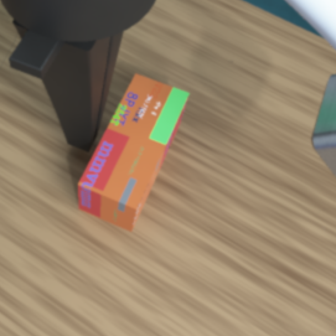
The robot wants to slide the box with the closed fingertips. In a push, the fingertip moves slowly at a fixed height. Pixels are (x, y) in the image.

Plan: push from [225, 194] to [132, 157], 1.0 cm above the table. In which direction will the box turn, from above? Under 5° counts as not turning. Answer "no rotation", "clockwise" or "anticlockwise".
no rotation

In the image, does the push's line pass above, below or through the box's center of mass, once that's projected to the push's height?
Through it

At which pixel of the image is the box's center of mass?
[133, 152]

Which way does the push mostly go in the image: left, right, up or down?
left
